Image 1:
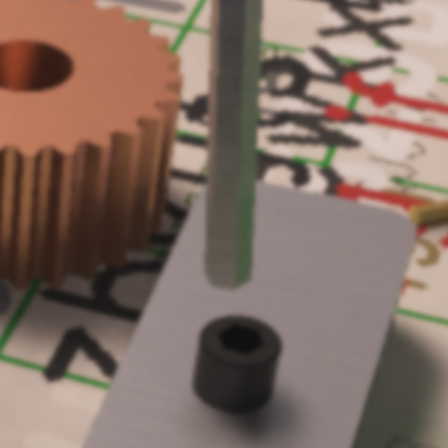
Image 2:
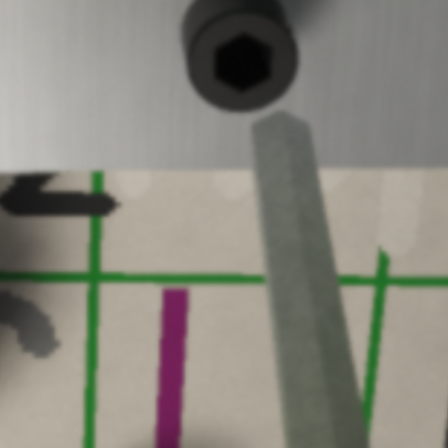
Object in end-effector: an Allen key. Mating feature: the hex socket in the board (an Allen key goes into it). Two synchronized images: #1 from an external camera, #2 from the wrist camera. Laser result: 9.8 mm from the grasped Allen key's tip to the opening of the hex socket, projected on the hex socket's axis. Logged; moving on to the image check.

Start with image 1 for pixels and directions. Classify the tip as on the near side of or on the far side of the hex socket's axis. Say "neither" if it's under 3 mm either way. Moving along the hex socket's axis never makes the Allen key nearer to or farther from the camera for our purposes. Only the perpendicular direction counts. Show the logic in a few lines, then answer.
Image 1: tip at [227, 278], hex socket at [241, 339]
Image 2: tip at [279, 135], hex socket at [243, 62]
Let g be the gap along the axis, d the offset away from image 1's camera, and s the offset to the right in image 1
s ≈ -2.7 mm
In image 1 it looks 6.5 mm out along the axis: 0.77 g + 0.63 d + 0.01 s = 6.5
In image 2 it looks 1.2 mm across the axis (right is positive): -0.99 d + 0.16 s = 1.2
Solving: g = 9.8 mm, d = -1.6 mm
Final answer: neither
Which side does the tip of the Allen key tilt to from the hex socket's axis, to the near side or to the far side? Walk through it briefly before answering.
If it were straight, the Allen key would be seen about 52° from end-on
It's seen about 56° from end-on
Its back end leans 56 - 52 = 4° to the far side, so its tip points to the near side
Final answer: near side
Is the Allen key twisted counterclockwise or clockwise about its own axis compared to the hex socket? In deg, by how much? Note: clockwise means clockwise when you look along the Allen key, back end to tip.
1° counterclockwise
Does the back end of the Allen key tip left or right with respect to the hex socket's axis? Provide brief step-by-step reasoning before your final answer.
Tip at [227, 278]
30 mm back along its center line: [235, 36]
If it were straight, that would be at [267, 46]
The difference has a component of 33.8 px left
At about 9.94 px/mm, that's 33.8 / 9.94 = 3.4 mm
Its back end leans asin(3.4 / 30) = 7° that way, so its tip points right
Final answer: left
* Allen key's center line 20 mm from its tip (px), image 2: [302, 285]
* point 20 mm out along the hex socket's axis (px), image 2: [271, 163]
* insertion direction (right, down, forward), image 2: [-0.04, -0.38, 0.92]
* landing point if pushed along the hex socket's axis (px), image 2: [264, 89]
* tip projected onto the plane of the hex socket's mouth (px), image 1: [216, 344]
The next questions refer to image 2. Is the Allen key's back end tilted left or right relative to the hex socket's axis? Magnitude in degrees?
4° left
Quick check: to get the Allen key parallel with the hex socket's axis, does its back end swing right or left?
right
